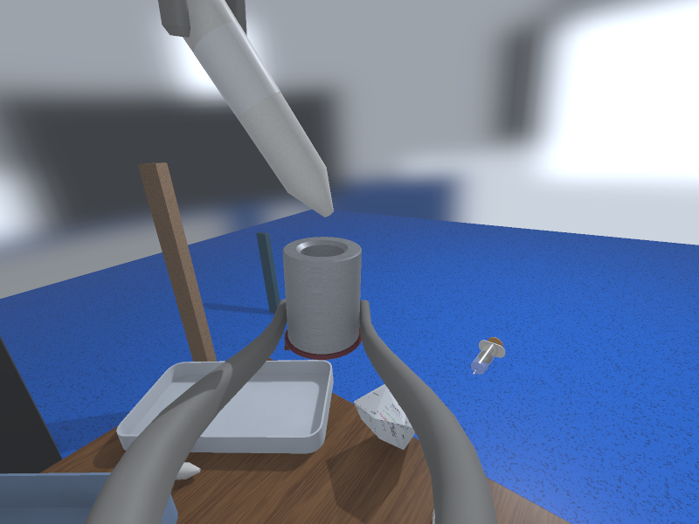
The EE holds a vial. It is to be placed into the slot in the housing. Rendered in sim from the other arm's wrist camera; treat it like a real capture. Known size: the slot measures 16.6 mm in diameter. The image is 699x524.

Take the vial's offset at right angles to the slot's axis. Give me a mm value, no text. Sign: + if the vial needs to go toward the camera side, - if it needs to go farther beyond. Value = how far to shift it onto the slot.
-3.5
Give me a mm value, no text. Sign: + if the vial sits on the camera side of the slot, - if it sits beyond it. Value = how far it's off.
3.5
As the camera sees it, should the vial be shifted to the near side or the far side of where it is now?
the far side
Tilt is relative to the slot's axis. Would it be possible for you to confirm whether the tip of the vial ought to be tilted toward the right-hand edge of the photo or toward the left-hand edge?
It ought to be tilted toward the left-hand edge.
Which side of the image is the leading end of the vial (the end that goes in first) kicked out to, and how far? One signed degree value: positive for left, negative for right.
-32°
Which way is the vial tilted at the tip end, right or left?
Right
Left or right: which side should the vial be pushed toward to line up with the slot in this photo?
left
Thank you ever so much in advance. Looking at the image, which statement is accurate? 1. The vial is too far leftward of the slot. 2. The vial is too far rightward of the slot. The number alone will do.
2
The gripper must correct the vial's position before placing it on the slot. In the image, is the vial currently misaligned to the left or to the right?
To the right
